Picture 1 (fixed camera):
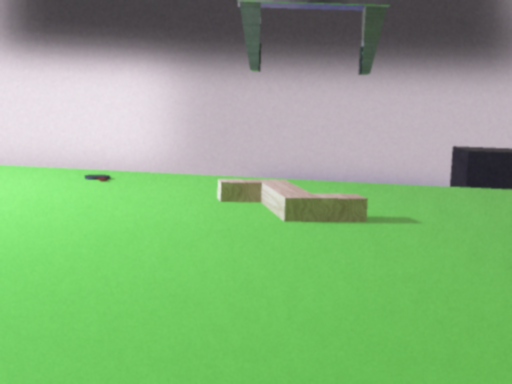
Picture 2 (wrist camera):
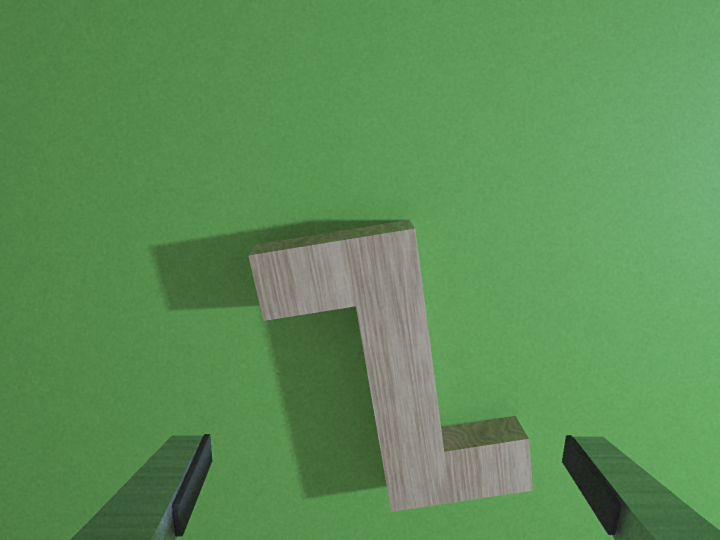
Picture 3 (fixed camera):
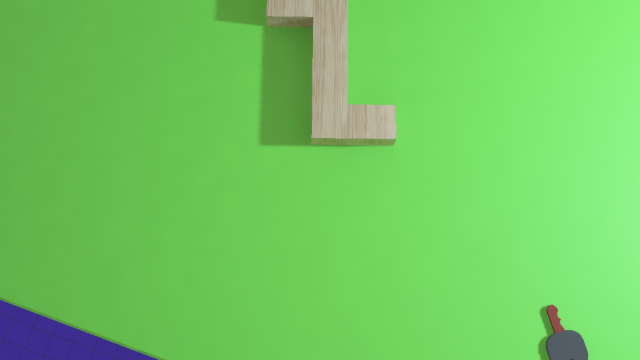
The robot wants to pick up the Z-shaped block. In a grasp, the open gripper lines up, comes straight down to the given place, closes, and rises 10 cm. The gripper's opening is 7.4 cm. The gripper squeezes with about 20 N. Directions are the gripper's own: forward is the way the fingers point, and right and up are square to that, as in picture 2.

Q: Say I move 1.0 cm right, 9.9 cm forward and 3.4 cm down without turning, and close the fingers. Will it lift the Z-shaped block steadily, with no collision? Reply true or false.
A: true

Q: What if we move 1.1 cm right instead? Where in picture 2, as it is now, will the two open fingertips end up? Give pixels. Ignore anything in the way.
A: (263, 447) and (612, 448)

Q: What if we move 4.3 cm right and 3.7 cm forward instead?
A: (399, 365) and (656, 367)

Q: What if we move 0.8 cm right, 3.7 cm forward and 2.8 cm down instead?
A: (277, 451) and (525, 451)

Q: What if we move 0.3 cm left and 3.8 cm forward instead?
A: (235, 363) and (497, 365)
